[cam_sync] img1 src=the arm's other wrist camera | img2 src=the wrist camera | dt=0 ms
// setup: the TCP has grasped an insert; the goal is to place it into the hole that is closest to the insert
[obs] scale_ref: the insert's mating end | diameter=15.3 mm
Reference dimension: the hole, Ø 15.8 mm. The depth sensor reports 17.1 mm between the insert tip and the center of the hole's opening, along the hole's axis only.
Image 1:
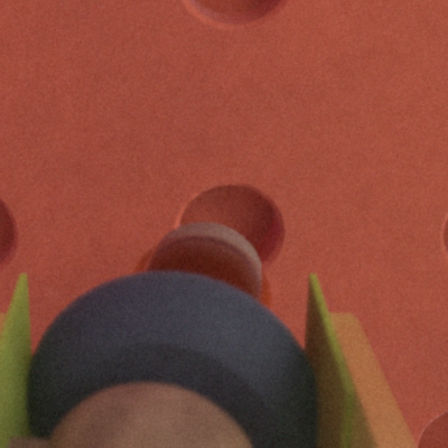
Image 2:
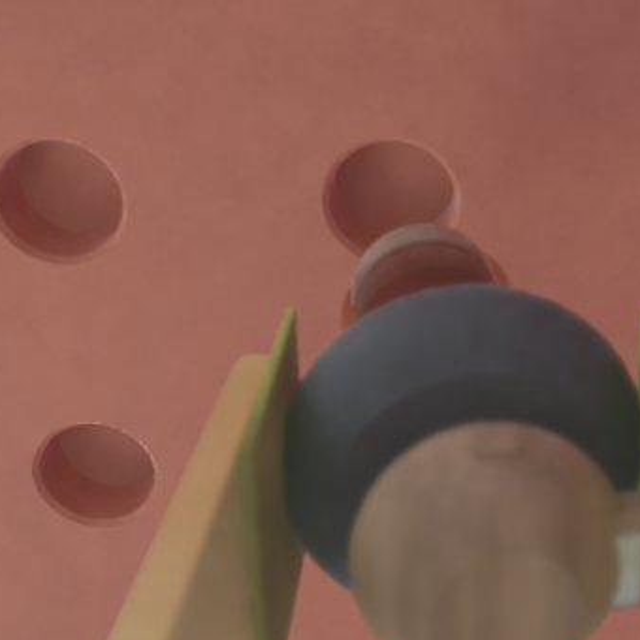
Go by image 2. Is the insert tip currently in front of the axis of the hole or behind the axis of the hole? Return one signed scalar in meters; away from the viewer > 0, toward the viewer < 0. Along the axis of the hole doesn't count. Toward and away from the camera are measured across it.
0.0020
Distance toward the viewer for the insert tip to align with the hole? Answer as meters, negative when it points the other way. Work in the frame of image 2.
0.0020
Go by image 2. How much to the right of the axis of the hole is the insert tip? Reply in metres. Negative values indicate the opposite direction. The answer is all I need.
0.0046
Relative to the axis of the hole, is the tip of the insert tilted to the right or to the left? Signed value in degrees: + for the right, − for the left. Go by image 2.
-9.1
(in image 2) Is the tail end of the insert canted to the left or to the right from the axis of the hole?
Right
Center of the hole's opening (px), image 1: (229, 233)
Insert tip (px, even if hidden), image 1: (206, 270)
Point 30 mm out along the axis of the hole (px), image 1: (244, 338)
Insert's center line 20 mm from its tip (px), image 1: (186, 350)
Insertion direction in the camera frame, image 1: [0.00, -0.34, 0.94]
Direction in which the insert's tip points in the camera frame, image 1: [0.16, -0.33, 0.93]
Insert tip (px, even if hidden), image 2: (420, 283)
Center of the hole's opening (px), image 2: (391, 202)
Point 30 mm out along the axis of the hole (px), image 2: (371, 319)
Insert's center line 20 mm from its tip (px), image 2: (445, 381)
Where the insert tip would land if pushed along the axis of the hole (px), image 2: (426, 221)
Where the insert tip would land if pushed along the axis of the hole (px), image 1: (202, 218)
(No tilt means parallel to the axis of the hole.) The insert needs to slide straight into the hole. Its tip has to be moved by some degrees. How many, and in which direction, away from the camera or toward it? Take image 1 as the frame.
1.7 degrees, toward the camera.
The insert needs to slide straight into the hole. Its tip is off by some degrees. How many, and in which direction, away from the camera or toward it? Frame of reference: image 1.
1.7 degrees, away from the camera.
